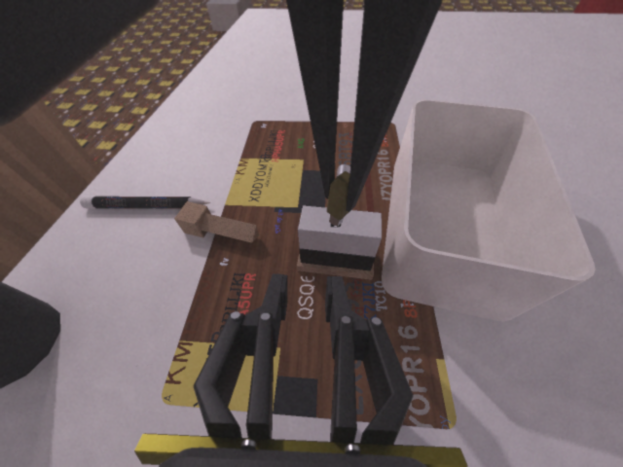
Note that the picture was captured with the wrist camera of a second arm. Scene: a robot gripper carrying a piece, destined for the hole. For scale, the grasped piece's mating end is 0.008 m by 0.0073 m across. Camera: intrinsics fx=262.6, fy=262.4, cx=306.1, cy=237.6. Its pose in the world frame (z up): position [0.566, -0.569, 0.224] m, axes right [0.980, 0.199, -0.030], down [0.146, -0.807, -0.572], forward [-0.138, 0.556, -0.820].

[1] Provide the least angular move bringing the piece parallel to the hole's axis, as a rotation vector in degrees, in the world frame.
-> [1, -4, 0]

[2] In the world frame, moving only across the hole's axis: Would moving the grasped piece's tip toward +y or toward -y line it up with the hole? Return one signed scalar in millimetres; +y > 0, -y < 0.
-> 6.6

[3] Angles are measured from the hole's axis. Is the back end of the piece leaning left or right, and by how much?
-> Right, 4°

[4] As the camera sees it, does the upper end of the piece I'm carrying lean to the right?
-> Yes

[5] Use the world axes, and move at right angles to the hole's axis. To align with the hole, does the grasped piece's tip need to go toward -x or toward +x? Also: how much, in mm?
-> -x, 0.4 mm

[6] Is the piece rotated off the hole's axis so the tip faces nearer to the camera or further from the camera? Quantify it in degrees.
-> Nearer, 1 deg

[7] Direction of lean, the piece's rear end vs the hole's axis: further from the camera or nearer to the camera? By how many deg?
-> Further, 1 deg

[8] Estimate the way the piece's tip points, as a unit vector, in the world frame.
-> [-0.07, -0.02, -1.00]

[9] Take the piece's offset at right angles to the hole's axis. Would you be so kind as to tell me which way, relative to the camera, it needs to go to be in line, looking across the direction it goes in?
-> Away from the camera

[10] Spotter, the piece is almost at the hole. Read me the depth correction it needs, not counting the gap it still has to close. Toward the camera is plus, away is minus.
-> -6.6 mm

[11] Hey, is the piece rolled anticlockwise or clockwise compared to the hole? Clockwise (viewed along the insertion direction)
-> Clockwise

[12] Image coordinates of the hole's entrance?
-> (335, 223)

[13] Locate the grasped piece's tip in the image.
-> (336, 221)

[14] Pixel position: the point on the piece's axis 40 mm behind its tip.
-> (345, 180)

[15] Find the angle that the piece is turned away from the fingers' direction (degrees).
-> 6 deg

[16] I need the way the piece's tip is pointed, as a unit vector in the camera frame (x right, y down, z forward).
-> [-0.05, 0.58, 0.81]

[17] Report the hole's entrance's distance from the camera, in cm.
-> 20.7 cm

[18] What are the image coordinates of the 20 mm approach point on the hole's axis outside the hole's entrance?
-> (337, 205)

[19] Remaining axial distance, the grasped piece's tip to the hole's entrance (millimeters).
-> 9.9 mm

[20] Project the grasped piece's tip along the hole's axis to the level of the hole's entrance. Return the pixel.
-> (335, 229)

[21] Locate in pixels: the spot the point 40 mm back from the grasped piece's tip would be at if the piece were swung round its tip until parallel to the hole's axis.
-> (340, 181)
